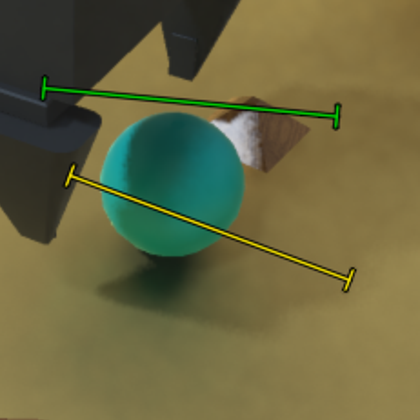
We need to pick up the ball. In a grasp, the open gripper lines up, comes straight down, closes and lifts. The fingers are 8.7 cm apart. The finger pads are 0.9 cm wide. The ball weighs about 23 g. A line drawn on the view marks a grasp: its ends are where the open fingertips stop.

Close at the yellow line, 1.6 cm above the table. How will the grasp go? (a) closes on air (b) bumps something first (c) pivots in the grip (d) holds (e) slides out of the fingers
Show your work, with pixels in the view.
Open fingertips: (70, 175) and (349, 280)
Way in: clear.
The fingers overlap it by 2.6 cm from their tips.
Width at the pads: 4.0 cm
Once gripped, the pads press on it about 10° from head-on.
Weight: about 23 g
Center of mass: (171, 184), 0.7 cm horizontally from the middle of where it's gripped
The pads can hold that.
Answer: d
